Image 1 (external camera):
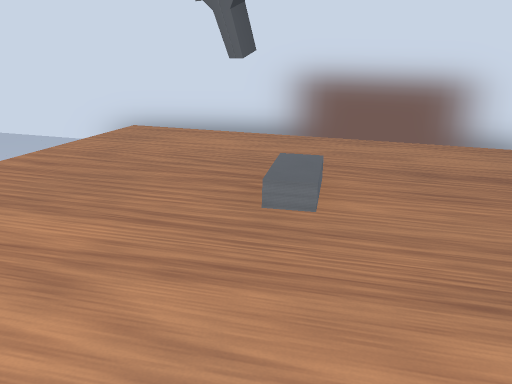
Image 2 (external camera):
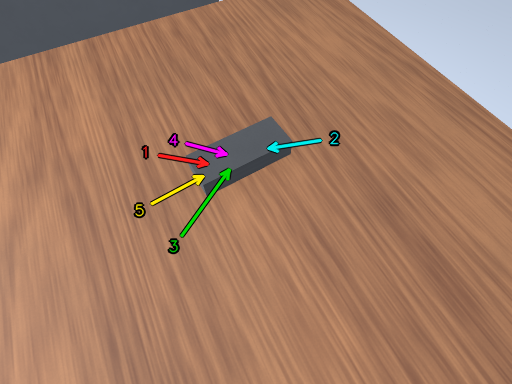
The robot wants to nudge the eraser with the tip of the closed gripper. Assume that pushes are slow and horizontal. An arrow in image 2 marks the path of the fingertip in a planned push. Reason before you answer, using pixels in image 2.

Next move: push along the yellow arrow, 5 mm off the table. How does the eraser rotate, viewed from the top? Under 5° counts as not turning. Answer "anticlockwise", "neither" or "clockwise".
Center of mass: (240, 154)
Path: (152, 203) to (202, 176)
The line of the push goes through the center of mass.
That leaves almost no lever to turn it.
Answer: neither
